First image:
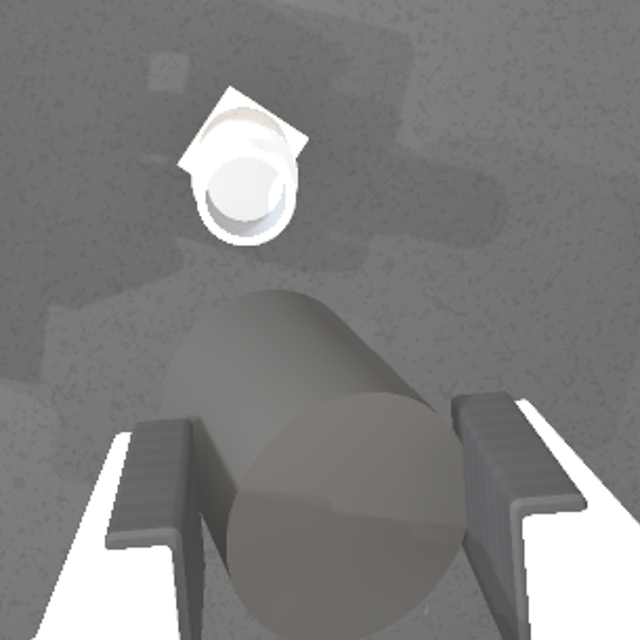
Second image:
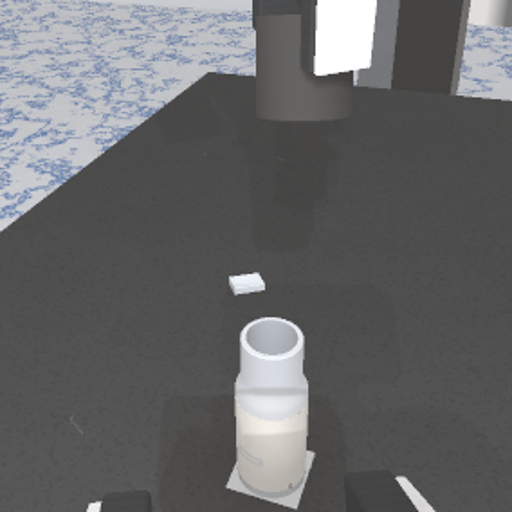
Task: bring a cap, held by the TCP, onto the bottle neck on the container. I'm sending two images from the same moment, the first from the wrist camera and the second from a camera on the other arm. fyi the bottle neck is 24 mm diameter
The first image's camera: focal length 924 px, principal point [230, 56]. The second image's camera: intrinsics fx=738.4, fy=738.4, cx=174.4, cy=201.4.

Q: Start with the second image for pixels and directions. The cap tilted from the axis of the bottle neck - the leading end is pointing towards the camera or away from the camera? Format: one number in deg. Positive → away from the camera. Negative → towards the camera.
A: -18
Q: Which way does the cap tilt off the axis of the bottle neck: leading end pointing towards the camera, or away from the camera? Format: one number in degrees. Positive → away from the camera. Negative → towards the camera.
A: -18
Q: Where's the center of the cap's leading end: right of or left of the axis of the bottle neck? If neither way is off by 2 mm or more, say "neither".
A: right
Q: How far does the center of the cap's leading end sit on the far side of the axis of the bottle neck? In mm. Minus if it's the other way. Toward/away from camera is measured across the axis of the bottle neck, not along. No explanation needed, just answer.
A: 4.5
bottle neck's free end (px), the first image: [246, 197]
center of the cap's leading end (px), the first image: [262, 389]
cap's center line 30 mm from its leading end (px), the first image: [348, 512]
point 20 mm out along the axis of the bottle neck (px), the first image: [247, 214]
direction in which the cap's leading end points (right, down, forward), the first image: [-0.30, -0.13, 0.95]
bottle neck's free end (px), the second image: [271, 337]
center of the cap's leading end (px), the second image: [303, 116]
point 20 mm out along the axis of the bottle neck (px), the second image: [272, 295]
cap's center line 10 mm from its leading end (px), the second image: [303, 84]
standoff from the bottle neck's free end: 89.2 mm
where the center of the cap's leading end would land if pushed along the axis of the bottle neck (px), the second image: [297, 330]
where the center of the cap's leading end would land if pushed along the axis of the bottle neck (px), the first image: [251, 240]
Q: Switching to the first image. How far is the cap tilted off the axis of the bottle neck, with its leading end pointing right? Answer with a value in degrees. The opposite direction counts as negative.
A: -17
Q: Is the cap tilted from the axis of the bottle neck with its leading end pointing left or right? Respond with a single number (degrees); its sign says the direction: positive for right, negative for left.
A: -17
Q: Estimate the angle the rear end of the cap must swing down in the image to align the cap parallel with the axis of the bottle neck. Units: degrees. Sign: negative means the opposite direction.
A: -5
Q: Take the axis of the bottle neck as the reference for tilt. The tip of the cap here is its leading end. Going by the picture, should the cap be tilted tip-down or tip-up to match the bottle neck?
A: tip-down
